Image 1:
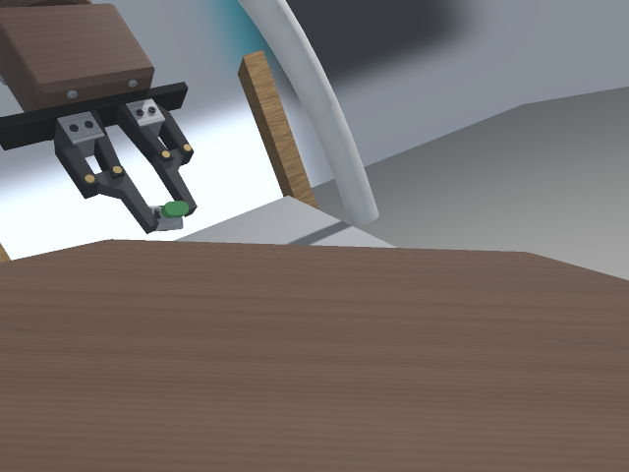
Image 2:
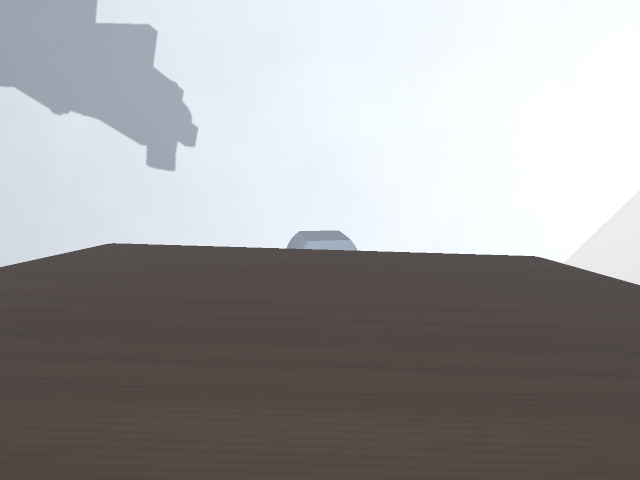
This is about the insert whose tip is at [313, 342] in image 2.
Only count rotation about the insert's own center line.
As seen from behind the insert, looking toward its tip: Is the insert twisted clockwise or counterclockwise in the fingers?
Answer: counterclockwise

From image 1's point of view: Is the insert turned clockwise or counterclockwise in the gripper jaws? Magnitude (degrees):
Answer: clockwise, 20.9°

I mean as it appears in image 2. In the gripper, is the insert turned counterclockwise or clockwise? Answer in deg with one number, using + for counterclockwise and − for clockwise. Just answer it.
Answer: 20.9

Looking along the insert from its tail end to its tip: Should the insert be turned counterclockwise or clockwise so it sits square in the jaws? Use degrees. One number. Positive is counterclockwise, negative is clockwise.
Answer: -20.9
